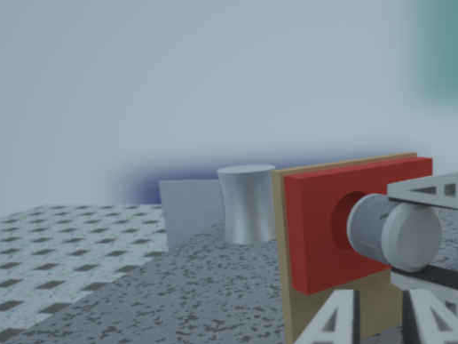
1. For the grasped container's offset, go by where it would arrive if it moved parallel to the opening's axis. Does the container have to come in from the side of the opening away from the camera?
No

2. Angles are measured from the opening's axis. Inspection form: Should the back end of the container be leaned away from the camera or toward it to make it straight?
The back end should be leaned 5.6° away from the camera.

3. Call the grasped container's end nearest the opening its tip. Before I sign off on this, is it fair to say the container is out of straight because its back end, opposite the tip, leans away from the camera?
No

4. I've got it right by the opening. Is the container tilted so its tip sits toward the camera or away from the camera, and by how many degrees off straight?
Tip away from the camera, 5.6°
